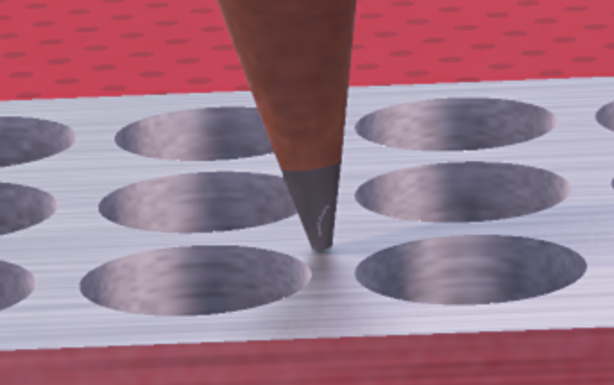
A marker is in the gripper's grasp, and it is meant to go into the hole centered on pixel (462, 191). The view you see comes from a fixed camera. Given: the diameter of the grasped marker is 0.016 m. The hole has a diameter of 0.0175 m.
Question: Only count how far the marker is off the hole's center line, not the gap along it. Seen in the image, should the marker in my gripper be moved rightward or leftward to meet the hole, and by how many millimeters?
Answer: Rightward, 11.2 mm
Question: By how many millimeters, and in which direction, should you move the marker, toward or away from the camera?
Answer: 14.6 mm away from the camera
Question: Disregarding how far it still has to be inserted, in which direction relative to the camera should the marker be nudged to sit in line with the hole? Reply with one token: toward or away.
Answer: away
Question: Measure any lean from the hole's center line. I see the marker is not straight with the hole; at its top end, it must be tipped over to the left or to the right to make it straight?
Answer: It must be tipped to the right.
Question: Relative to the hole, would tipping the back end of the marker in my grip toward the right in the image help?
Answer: Yes
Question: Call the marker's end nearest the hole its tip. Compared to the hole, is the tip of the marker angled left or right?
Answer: Right.
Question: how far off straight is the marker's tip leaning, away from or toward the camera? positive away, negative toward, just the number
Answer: -4°
